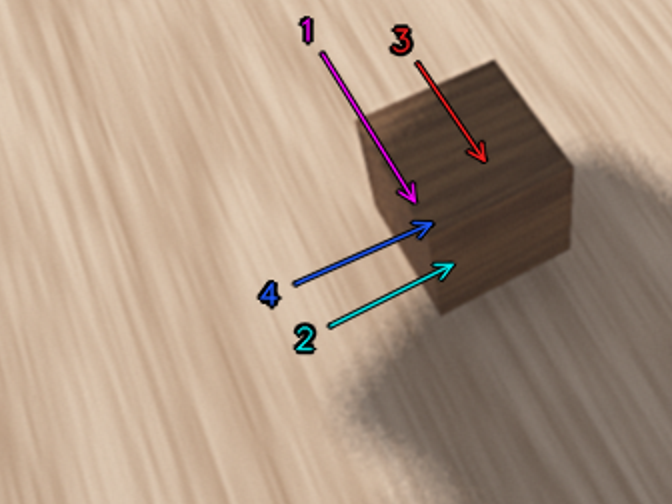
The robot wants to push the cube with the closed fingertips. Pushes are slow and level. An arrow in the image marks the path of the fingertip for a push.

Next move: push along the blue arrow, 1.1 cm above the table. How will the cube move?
It slides along with almost no turn.
